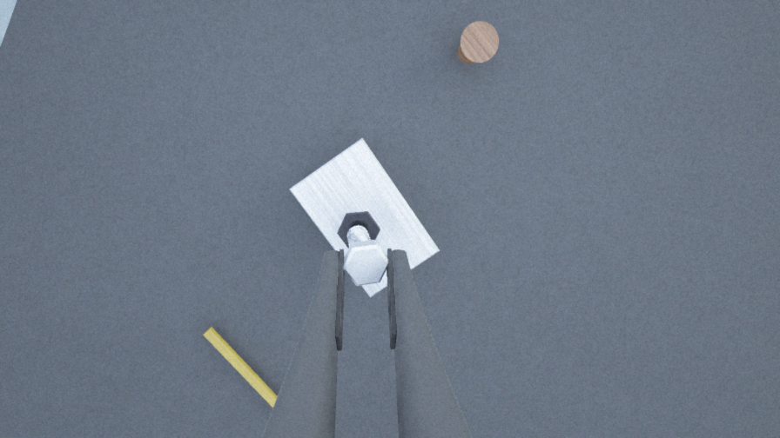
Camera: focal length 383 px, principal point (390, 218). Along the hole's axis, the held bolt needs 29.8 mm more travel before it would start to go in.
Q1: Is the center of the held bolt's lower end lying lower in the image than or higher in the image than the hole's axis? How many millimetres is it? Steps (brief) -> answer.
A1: Tip at (357, 235), hole at (358, 231)
Gap along the axis ≈ 29.8 mm
Pushed straight in, it lands at (359, 220)
Its miss has a component of 11.2 px up in the image
Scale that way ≈ 2.19 px/mm
Offset = 11.2 / 2.19 = 5.1 mm
=> higher, 5.1 mm
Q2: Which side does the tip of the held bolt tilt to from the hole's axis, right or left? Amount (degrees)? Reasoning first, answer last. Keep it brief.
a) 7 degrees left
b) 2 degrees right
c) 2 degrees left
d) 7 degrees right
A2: Tip at (357, 235)
20 mm back along its center line: (363, 255)
If it were straight, that would be at (356, 249)
The difference has a component of 7.2 px right
At about 3.14 px/mm, that's 7.2 / 3.14 = 2.3 mm
Its back end leans asin(2.3 / 20) = 7° that way, so its tip points left
=> a
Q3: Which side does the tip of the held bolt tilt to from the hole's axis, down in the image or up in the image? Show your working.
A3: Tip at (357, 235)
20 mm back along its center line: (363, 255)
If it were straight, that would be at (356, 249)
The difference has a component of 6.1 px down in the image
At about 3.03 px/mm, that's 6.1 / 3.03 = 2.0 mm
Its back end leans asin(2.0 / 20) = 6° that way, so its tip points up in the image
=> up
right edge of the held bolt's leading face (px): (367, 235)
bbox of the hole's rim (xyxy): [349, 222, 368, 240]
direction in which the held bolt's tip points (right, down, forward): [-0.17, -0.28, 0.94]
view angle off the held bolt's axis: 19 degrees
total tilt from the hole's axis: 9 degrees
